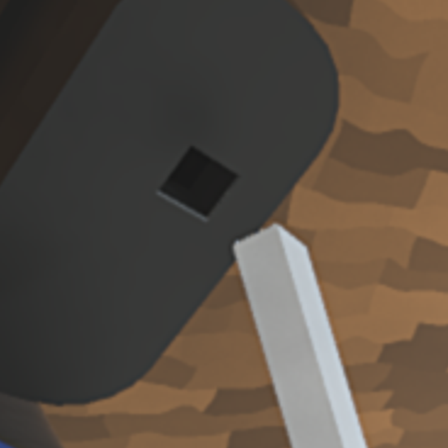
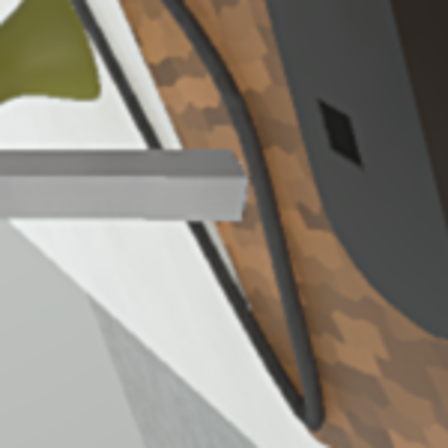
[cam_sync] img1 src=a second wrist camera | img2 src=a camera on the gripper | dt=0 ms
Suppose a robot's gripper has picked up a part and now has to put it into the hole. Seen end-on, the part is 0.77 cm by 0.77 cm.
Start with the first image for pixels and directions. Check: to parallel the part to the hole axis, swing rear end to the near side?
yes
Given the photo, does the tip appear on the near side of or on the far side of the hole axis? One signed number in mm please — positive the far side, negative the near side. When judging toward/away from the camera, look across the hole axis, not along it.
1.1
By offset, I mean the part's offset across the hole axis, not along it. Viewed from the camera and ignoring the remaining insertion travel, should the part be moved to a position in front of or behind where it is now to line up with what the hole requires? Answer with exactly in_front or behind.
in_front
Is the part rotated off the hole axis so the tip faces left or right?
right
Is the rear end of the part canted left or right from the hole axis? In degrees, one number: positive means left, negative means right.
14.6
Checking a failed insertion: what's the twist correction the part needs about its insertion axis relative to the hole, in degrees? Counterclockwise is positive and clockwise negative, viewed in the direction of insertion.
10.5°
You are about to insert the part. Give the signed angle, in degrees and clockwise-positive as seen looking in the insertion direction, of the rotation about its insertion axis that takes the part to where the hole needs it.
-10.5°
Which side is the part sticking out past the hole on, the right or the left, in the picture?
right
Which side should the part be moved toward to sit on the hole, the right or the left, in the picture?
left
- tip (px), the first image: [269, 243]
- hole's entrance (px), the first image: [199, 184]
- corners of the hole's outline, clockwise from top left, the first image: [191, 146], [238, 177], [206, 219], [158, 192]
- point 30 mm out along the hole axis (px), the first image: [280, 316]
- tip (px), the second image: [238, 184]
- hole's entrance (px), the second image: [339, 133]
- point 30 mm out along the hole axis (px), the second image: [155, 204]
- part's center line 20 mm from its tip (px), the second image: [107, 184]
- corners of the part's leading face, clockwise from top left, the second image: [233, 152], [249, 177], [243, 216], [227, 190]
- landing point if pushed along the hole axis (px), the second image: [334, 147]
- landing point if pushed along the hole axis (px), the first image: [227, 176]
